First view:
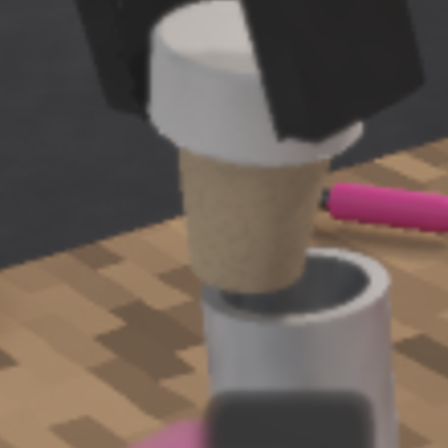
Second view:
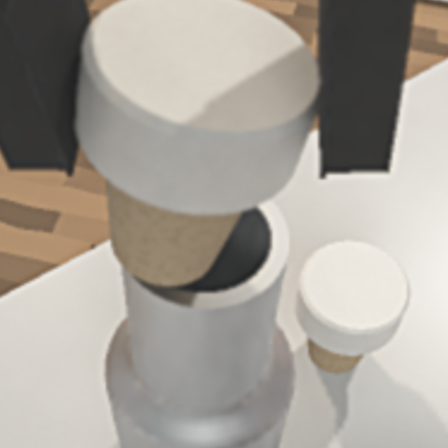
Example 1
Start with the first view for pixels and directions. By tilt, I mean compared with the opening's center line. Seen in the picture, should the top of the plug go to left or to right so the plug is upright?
left
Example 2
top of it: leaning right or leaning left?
right
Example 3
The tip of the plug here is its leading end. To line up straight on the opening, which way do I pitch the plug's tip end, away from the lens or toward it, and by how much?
Toward the lens, 5°
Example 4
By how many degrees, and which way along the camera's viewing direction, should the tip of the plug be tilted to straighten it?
5° toward the camera
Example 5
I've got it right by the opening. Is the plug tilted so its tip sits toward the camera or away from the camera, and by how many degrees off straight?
Tip away from the camera, 5°
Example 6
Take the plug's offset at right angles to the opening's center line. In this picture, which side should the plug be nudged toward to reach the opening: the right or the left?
It should be nudged toward the right.
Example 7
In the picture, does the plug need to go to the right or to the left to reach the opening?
It needs to go to the right.
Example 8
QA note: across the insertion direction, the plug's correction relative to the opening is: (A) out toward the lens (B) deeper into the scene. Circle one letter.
A
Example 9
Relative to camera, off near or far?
Far
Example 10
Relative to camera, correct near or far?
Near
